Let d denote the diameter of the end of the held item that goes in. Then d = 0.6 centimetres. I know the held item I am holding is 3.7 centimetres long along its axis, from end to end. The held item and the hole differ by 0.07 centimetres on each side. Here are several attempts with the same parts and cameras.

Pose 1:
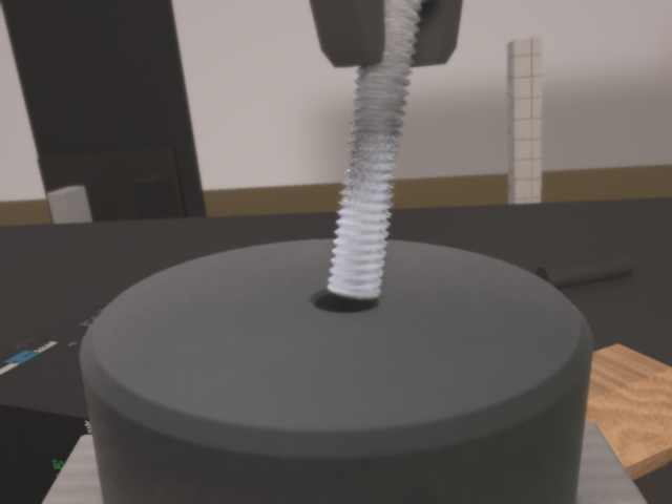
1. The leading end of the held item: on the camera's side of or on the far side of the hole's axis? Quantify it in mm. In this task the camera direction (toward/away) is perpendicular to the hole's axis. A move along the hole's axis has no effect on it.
camera's side, 2 mm

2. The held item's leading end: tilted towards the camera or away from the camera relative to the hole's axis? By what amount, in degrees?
towards, 8 degrees

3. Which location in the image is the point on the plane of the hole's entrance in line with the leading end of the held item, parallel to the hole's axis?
[353, 305]

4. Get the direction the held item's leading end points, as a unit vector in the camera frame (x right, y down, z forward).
[-0.13, 0.98, 0.14]

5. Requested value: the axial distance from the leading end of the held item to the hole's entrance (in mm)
2 mm

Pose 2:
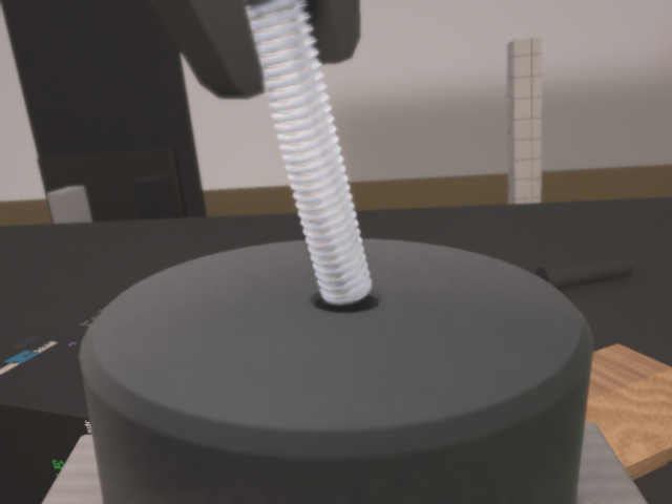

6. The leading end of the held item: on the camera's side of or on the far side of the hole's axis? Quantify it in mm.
0 mm

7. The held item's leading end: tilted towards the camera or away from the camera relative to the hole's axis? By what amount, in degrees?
away, 11 degrees

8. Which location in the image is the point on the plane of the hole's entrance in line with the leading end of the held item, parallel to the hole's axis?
[347, 298]

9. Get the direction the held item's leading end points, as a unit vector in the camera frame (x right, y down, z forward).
[0.22, 0.87, 0.45]

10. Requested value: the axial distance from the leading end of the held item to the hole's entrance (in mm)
1 mm

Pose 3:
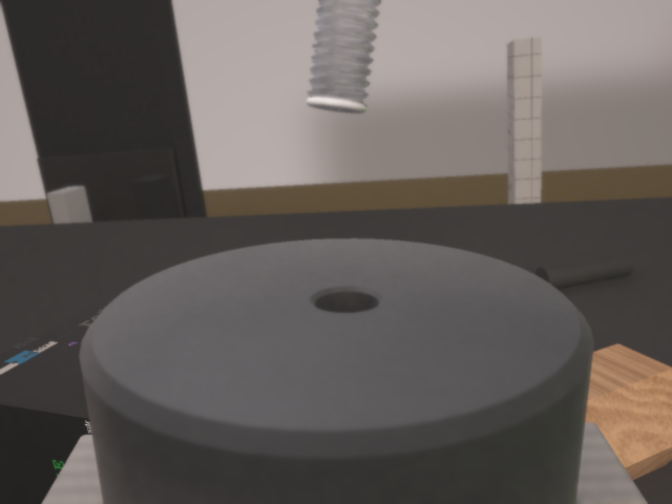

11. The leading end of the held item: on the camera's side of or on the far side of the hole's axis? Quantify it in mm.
camera's side, 5 mm

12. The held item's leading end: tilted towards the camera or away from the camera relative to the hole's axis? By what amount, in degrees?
towards, 9 degrees

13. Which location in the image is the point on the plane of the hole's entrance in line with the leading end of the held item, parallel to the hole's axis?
[340, 316]

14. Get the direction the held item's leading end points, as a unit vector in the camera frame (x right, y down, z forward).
[-0.13, 0.98, 0.13]

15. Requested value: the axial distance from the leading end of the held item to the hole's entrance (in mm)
21 mm
